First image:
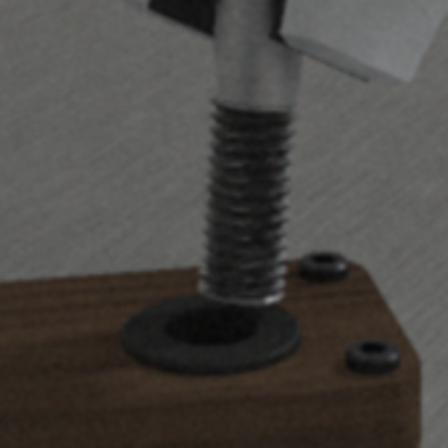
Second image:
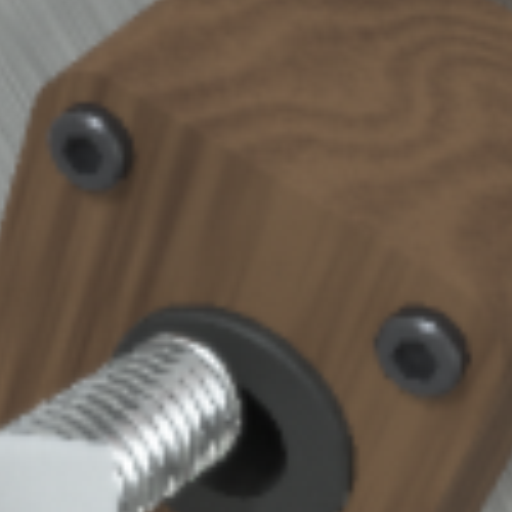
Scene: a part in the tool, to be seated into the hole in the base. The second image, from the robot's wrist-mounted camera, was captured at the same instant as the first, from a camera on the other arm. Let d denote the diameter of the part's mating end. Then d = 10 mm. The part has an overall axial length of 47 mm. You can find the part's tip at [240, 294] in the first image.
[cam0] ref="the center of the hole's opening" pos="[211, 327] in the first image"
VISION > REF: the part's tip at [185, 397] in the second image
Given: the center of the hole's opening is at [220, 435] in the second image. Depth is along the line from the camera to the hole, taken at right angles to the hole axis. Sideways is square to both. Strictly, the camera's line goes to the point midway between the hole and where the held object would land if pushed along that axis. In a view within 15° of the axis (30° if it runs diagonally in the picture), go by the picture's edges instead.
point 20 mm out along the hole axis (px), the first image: [205, 156]
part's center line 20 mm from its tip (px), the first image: [253, 118]
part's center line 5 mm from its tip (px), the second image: [145, 424]
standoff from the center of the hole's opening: 2 mm
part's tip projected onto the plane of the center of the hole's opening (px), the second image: [203, 379]
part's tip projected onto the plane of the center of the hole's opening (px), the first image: [241, 315]
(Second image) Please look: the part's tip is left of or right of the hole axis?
left
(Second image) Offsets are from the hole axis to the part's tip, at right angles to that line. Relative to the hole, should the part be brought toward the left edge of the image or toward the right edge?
It should be brought toward the right edge.
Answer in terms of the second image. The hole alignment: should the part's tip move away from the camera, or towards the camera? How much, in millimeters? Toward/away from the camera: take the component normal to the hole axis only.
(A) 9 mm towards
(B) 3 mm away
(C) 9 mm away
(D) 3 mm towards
B
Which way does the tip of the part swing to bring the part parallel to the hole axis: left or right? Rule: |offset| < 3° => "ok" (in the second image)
left
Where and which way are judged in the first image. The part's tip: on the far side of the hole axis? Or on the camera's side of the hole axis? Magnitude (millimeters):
3 mm to the far side
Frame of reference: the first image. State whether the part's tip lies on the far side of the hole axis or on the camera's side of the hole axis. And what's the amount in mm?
3 mm to the far side
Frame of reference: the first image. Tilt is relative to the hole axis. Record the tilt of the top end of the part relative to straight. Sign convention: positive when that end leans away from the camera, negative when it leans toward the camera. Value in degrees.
7°
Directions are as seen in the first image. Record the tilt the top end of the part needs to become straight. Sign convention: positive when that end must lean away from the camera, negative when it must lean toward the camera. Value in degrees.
-7°
